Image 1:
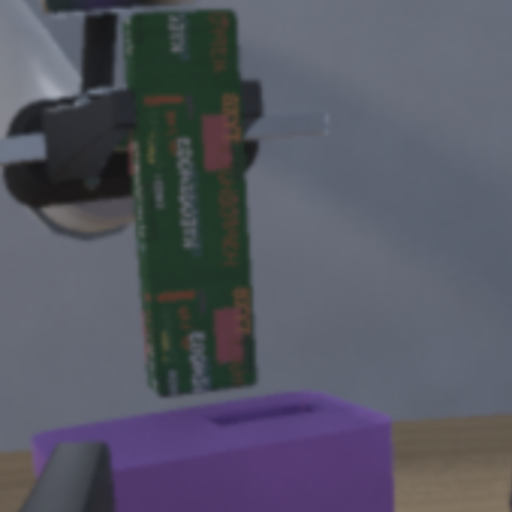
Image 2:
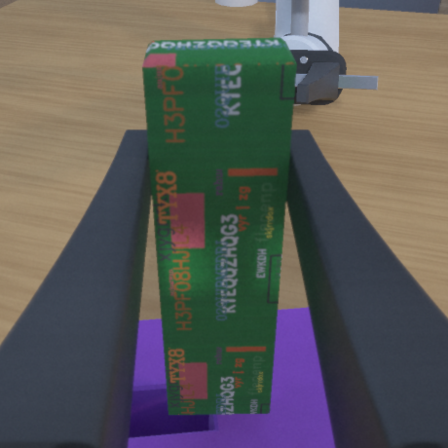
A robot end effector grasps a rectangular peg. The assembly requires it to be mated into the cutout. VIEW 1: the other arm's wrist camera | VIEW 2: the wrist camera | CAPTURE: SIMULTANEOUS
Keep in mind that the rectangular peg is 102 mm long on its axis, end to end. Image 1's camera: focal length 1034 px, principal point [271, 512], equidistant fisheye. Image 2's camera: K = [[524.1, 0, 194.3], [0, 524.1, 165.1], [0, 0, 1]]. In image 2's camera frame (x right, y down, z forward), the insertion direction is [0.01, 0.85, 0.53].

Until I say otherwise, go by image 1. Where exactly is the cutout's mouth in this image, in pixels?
[262, 412]
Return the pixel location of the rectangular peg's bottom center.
[202, 388]
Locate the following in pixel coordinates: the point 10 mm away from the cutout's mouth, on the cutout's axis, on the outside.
[259, 377]
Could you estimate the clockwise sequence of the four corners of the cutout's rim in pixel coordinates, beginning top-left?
[204, 416], [299, 401], [321, 409], [222, 425]
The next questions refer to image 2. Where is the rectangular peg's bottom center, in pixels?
[218, 395]
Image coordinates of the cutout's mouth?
[163, 408]
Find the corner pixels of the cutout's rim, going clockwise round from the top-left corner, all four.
[115, 390], [209, 382], [215, 428], [113, 437]
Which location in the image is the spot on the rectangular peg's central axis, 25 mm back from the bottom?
[218, 333]
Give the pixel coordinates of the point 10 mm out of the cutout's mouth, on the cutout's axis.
[162, 388]
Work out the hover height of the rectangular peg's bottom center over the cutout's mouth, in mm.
8.9 mm
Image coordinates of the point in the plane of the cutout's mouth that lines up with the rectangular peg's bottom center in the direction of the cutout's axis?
[217, 413]
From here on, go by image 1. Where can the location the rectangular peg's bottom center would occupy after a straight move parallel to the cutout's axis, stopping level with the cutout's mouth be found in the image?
[205, 419]
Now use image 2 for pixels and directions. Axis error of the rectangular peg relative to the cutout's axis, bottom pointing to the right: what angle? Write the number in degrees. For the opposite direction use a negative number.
0.6
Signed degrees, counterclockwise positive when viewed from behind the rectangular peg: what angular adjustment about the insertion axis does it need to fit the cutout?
+5.1
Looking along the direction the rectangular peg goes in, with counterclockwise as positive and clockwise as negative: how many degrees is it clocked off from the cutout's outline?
-5.1°
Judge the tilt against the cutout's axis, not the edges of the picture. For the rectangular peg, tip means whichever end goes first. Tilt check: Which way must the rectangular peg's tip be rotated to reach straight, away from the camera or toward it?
The tip must be rotated 2.3° away from the camera.
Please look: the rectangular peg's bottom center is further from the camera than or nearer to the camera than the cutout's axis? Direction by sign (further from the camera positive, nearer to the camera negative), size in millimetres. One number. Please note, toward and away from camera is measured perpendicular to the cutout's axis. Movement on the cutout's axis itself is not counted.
-2.2
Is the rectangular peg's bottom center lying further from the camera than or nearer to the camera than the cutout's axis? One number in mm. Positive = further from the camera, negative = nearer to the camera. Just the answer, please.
-2.2
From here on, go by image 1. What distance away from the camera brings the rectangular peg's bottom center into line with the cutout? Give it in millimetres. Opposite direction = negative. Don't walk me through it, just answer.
2.3
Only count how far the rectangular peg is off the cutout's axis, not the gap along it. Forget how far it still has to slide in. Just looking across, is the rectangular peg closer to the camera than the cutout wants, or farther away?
closer
